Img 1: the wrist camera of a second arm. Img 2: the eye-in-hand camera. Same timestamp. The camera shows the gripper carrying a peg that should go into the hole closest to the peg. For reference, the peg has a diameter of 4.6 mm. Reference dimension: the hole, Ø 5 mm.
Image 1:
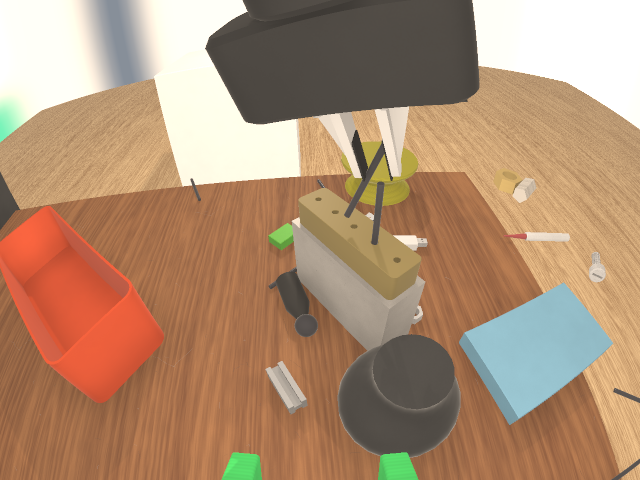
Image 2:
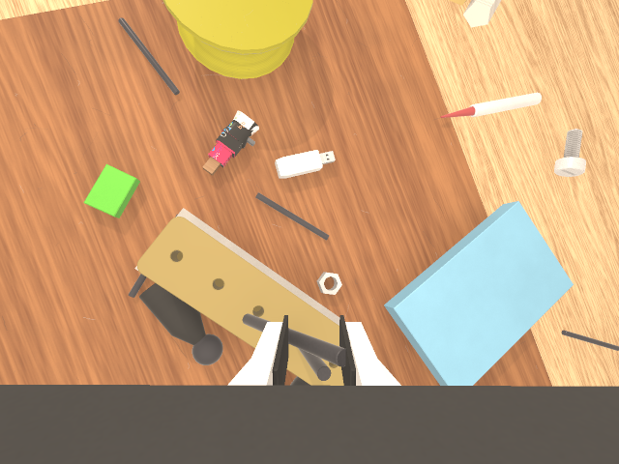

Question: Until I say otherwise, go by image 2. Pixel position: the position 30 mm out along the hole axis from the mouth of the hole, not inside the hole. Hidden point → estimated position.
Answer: (263, 324)
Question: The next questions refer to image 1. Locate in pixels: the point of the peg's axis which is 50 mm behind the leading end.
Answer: (375, 161)
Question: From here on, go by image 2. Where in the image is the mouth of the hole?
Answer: (258, 311)
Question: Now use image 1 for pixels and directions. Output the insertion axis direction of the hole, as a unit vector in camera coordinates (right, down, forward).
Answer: [0.02, 0.74, 0.68]
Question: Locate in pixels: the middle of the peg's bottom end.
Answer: (347, 215)
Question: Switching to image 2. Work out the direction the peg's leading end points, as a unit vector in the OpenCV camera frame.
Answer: [-0.54, 0.07, 0.84]
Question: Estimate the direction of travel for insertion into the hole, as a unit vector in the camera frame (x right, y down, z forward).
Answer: [-0.22, 0.08, 0.97]
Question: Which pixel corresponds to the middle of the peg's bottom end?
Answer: (247, 319)
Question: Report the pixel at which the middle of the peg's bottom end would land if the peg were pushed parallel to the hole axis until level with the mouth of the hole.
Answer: (246, 315)
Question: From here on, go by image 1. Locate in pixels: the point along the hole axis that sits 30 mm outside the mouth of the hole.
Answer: (355, 192)
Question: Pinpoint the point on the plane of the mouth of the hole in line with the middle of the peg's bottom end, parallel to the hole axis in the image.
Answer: (346, 226)
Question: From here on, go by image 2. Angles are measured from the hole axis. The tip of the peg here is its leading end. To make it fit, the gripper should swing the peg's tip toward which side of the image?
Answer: Right
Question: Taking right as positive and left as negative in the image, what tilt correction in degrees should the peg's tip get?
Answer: 20°
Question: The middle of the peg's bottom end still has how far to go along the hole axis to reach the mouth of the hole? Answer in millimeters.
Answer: 9.8 mm
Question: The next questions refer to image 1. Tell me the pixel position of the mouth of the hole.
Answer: (354, 226)
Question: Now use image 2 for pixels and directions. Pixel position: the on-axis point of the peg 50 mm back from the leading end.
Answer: (312, 345)
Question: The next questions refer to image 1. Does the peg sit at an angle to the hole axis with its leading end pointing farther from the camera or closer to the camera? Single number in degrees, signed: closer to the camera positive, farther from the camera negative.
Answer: -4
